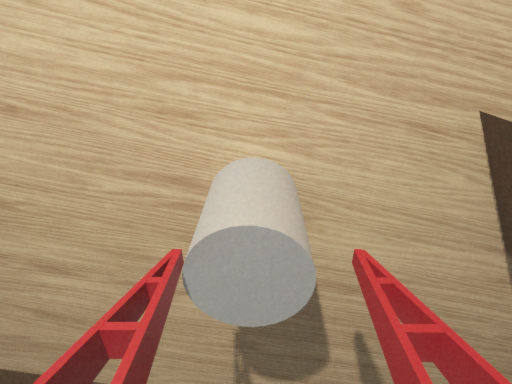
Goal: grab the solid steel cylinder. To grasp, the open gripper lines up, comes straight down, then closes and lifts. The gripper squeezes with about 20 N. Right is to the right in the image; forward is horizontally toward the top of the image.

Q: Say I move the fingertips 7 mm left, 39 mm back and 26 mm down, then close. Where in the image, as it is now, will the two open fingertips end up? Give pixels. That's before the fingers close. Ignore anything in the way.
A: (189, 277) and (321, 277)

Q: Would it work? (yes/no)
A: no

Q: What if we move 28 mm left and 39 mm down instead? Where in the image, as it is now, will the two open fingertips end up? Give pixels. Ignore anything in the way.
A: (152, 213) and (288, 213)

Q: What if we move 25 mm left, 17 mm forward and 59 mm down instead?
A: (163, 174) and (292, 173)

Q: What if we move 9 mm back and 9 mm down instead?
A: (188, 258) and (345, 258)

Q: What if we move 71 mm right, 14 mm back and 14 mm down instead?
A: (319, 261) and (473, 262)
